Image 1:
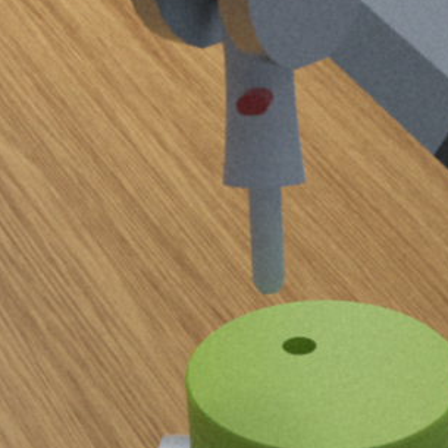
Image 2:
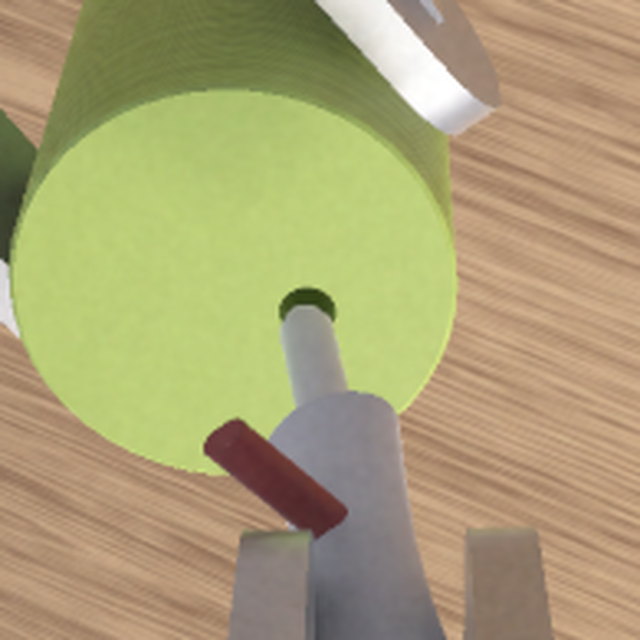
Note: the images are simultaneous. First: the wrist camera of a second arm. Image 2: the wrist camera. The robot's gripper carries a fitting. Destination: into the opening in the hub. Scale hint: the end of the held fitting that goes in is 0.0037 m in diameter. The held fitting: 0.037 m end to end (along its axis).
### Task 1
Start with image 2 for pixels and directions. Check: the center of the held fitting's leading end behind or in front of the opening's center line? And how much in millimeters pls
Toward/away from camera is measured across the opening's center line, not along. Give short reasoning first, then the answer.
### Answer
Image 2: tip at [303, 317], opening at [307, 312]
Image 1: tip at [269, 291], opening at [299, 345]
Let g be the gap along the axis, d the offset away from image 2's camera, and s the offset to the right in image 2
s ≈ -0.3 mm
In image 2 it looks 0.4 mm out along the axis: 0.5 g + 0.87 d = 0.4
In image 1 it looks 6.1 mm out along the axis: 0.85 g + 0.39 d + 0.36 s = 6.1
Solving: g = 9.6 mm, d = -5.1 mm
Answer: 5.1 mm in front

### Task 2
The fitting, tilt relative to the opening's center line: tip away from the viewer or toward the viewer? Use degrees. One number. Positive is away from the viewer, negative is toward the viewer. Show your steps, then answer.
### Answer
Tip at [303, 317]
20 mm back along its center line: [352, 527]
If it were straight, that would be at [294, 484]
The difference has a component of 45.8 px away from the viewer
At about 13.84 px/mm, that's 45.8 / 13.84 = 3.3 mm
Its tail end leans asin(3.3 / 20) = 9° that way, so its tip points toward the viewer
Answer: -9

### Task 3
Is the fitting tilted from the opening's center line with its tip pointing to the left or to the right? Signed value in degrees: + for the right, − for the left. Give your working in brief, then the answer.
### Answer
Tip at [303, 317]
20 mm back along its center line: [352, 527]
If it were straight, that would be at [294, 484]
The difference has a component of 60.5 px to the right
At about 16.63 px/mm, that's 60.5 / 16.63 = 3.6 mm
Its tail end leans asin(3.6 / 20) = 10° that way, so its tip points to the left
Answer: -10
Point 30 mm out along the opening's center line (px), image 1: [295, 104]
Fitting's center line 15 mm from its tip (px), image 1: [263, 157]
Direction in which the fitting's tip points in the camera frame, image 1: [0.03, 0.96, 0.28]
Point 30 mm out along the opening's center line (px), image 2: [295, 558]
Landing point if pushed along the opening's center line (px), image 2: [306, 249]
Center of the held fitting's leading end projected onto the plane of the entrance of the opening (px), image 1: [271, 364]
